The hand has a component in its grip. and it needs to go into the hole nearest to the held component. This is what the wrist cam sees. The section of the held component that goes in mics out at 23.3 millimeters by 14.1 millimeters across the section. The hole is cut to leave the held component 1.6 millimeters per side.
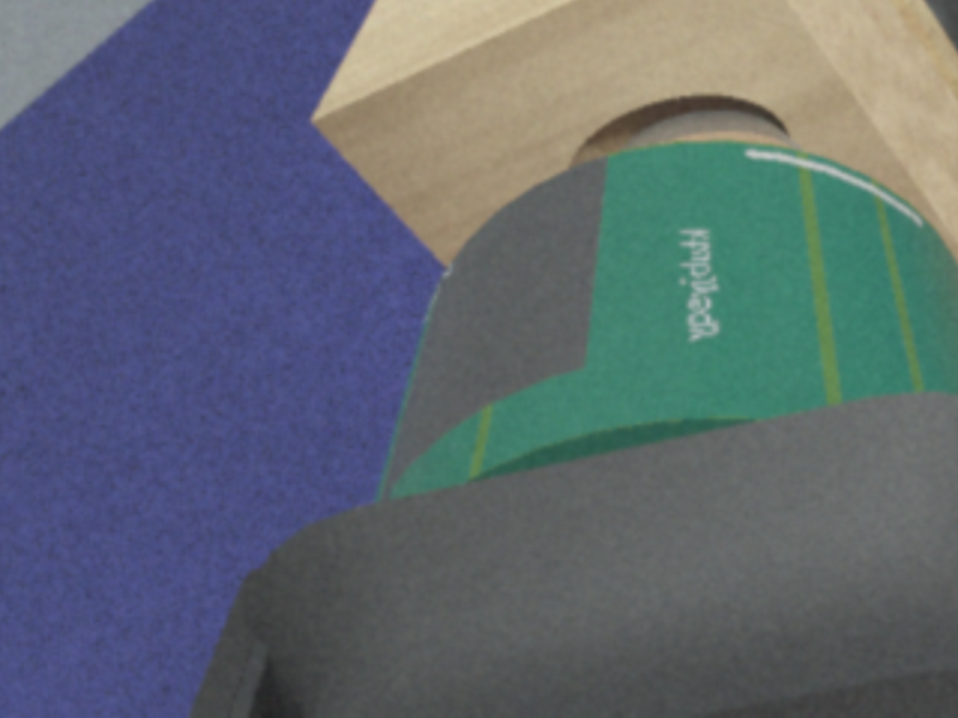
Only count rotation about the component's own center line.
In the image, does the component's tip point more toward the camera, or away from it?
Away
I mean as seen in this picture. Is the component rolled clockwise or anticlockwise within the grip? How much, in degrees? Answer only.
Anticlockwise, 15°
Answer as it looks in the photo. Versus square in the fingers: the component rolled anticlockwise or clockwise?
Anticlockwise
